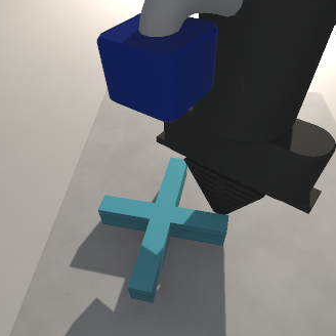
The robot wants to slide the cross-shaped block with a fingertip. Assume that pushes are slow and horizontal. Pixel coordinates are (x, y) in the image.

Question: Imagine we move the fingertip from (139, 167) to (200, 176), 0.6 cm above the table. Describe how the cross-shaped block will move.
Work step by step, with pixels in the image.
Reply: In the image, it goes mostly right.
The center of mass is at (163, 219).
The push's line passes above the center of mass.
Pushing right, above the center of mass, turns it clockwise.
Answer: It slides, and turns clockwise by about 30° (seen from above).
